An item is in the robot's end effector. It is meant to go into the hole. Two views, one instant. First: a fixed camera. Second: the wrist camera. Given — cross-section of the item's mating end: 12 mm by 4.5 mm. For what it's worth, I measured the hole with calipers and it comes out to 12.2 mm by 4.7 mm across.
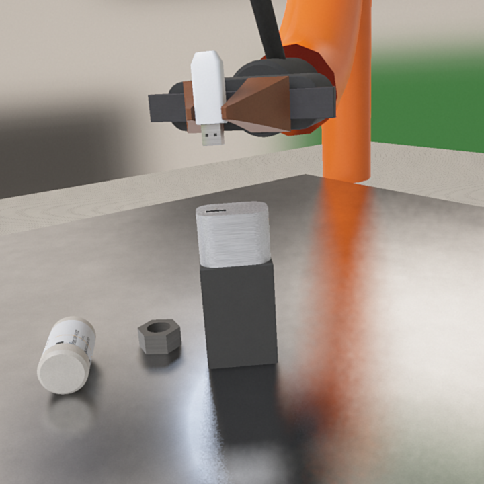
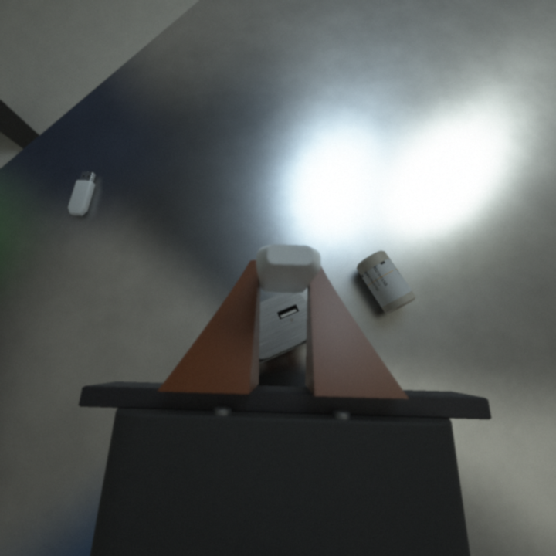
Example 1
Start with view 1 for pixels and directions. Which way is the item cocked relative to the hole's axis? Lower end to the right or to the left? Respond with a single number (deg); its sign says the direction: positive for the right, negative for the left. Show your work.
Lower end at (213, 145)
50 mm back along its center line: (205, 53)
If it were straight, that would be at (206, 52)
The difference has a component of 0.7 px to the left
At about 1.83 px/mm, that's 0.7 / 1.83 = 0.4 mm
Its back end leans asin(0.4 / 50) = 0° that way
Answer: 0

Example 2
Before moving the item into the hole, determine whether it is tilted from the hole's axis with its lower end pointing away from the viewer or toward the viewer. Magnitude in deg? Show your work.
If it were straight, the item would be seen about 82° from end-on
It's seen about 87° from end-on
Its back end leans 87 - 82 = 5° away from the viewer, so its lower end points toward the viewer
Answer: 5° toward

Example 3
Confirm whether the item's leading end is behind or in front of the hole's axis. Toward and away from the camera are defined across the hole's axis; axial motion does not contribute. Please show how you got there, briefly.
Lower end at (213, 145), hole at (215, 211)
Gap along the axis ≈ 39.8 mm
Pushed straight in, it lands at (218, 213)
Its miss has a component of 2.0 px toward the viewer
Scale that way ≈ 0.42 px/mm
Offset = 2.0 / 0.42 = 4.8 mm
Answer: in front

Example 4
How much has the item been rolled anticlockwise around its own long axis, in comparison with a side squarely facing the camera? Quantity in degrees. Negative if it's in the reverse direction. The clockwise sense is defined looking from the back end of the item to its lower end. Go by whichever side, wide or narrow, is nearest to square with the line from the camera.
-24

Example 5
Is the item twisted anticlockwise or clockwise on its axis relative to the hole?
clockwise
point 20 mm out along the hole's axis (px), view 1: (213, 178)
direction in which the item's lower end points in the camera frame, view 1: [0.07, 0.97, 0.21]
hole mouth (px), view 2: (288, 311)
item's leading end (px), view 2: (282, 287)
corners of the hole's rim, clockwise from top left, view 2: (276, 312), (296, 303), (299, 311), (279, 319)
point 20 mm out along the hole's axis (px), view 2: (288, 305)
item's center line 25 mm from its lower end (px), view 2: (285, 275)
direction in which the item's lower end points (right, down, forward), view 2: [-0.03, 0.21, 0.98]
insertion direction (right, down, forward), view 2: [0.02, 0.28, 0.96]
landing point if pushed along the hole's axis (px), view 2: (282, 305)
